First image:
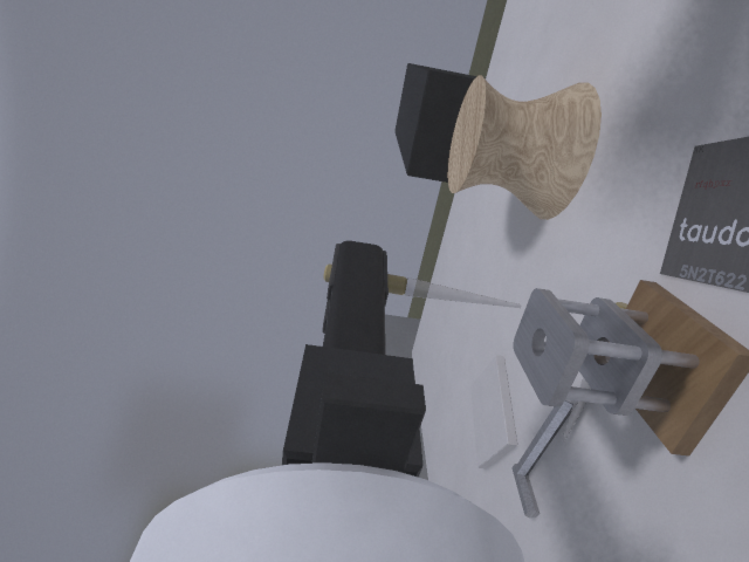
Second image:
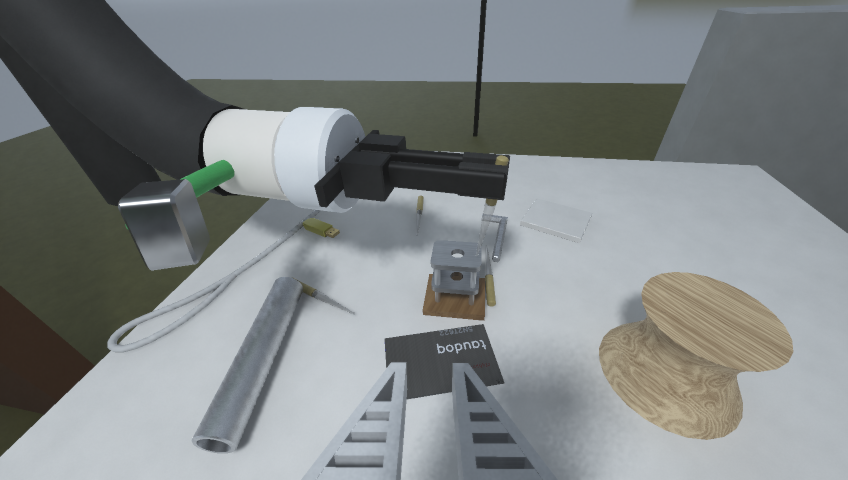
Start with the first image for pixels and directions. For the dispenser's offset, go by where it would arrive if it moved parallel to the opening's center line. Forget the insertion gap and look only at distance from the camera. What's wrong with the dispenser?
Too far from the camera.
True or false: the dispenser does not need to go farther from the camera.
True
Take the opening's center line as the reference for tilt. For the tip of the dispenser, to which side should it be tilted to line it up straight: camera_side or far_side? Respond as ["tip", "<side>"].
["tip", "far_side"]
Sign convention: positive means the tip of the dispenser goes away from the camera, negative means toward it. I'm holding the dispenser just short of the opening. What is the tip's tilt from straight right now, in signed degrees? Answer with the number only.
-8
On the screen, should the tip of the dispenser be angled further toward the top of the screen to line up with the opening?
Yes
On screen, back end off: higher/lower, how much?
Higher, 2°
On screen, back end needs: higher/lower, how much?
Lower, 2°
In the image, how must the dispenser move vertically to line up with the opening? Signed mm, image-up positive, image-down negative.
-13 mm
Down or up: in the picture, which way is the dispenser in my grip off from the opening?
up
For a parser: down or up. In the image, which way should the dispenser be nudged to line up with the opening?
down
